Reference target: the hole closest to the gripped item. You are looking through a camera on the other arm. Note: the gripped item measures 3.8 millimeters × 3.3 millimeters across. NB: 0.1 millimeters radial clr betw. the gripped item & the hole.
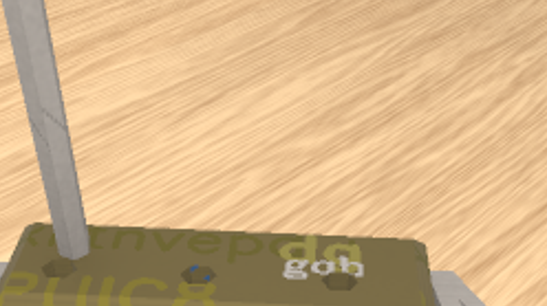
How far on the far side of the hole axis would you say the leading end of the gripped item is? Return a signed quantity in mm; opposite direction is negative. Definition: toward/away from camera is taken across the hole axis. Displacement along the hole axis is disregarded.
2.7
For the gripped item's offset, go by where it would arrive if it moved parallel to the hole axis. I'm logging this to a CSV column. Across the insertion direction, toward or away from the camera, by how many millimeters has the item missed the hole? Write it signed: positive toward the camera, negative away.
-2.7
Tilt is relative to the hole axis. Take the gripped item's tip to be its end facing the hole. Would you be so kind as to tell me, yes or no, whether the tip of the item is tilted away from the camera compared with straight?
Yes
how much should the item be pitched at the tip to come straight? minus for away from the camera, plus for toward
+13.5°
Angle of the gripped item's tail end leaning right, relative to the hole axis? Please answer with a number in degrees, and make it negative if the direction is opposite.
-3.7
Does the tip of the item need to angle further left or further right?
Further left
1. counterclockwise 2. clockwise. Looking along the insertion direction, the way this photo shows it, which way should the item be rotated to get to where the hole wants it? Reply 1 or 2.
1
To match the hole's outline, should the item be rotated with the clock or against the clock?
against
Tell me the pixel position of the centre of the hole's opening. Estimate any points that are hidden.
(59, 268)
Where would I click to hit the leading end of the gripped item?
(74, 249)
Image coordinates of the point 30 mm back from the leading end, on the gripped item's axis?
(27, 21)
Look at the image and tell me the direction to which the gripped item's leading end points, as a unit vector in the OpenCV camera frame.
[0.00, 0.63, 0.77]
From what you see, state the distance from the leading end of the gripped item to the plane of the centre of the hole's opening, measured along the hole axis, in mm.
0.5 mm
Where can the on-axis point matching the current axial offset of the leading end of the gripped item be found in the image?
(58, 264)
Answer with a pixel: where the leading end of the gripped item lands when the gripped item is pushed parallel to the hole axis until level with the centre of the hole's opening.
(75, 253)
